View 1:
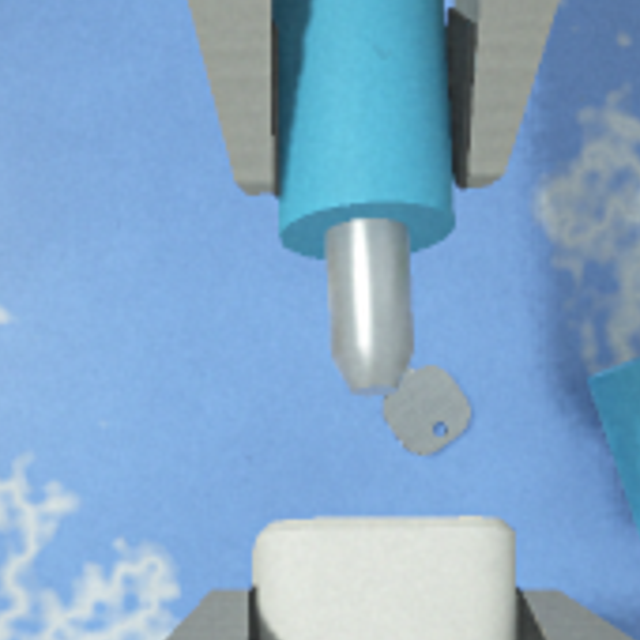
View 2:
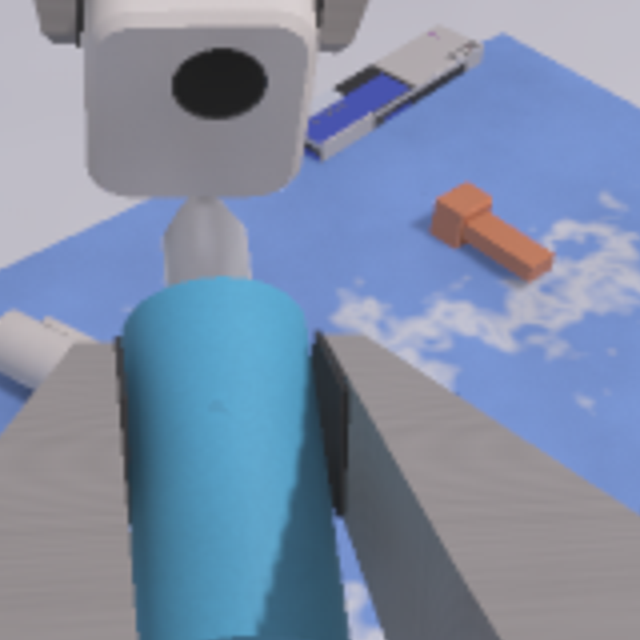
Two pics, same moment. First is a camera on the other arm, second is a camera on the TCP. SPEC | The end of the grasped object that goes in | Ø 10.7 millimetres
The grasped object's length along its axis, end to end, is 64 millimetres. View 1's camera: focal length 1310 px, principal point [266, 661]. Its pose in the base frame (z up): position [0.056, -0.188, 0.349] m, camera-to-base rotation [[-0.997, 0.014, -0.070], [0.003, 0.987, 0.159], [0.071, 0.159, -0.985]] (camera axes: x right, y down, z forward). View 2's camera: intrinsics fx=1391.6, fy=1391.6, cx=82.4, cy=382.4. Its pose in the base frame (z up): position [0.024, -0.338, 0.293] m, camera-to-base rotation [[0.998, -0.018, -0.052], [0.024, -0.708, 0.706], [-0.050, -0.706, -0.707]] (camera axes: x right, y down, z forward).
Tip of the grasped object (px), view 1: [374, 391]
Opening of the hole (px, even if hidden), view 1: [359, 527]
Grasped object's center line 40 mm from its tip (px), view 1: [359, 78]
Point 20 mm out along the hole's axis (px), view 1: [357, 365]
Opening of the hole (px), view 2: [219, 85]
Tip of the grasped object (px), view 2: [201, 210]
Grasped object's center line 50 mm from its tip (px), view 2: [233, 556]
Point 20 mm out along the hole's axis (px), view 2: [226, 196]
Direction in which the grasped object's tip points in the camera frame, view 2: [-0.02, -0.82, 0.58]
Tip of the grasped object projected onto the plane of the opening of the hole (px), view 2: [197, 113]
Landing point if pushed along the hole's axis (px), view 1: [377, 531]
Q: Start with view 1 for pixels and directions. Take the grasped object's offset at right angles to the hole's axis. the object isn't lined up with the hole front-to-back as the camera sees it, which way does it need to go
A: forward, toward the camera
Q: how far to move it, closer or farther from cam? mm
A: closer, 5.3 mm
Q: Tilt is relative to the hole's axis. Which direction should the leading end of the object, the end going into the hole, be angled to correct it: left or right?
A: left
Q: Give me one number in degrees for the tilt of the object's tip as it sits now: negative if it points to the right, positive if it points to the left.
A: -2°
